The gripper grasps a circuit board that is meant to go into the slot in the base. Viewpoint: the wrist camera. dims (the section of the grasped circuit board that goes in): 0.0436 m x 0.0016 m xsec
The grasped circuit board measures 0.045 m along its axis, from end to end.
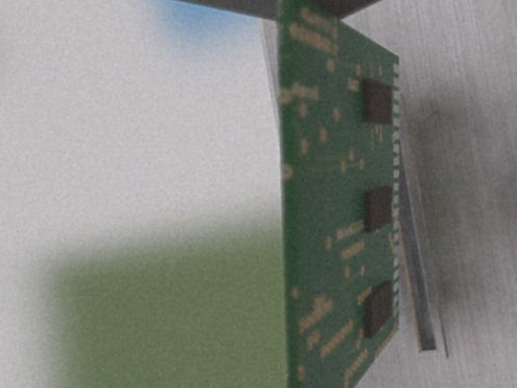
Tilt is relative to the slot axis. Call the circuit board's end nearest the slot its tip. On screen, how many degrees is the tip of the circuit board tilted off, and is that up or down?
4.0°, up
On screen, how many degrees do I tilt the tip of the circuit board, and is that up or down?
4.0°, down
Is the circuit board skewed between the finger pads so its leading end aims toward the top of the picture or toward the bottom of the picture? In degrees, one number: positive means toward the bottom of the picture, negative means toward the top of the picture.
-7.3
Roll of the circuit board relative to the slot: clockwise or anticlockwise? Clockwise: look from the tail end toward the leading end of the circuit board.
clockwise
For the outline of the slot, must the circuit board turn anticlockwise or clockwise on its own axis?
anticlockwise
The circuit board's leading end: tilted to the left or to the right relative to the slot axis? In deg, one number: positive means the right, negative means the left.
-1.0
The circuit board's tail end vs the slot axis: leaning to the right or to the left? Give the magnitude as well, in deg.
right, 1.0 degrees
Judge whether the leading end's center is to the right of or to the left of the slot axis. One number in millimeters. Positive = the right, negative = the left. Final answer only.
0.3
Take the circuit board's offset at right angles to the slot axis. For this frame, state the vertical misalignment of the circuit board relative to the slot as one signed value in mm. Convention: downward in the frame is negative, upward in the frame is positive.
+5.8 mm
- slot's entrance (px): [407, 229]
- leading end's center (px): [394, 197]
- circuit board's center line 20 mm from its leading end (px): [361, 209]
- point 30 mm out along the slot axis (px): [359, 241]
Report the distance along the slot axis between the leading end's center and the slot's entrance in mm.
Hard to tell from nearly end-on: about 2 to 14 mm. A look from the side would settle it.
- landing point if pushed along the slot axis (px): [409, 196]
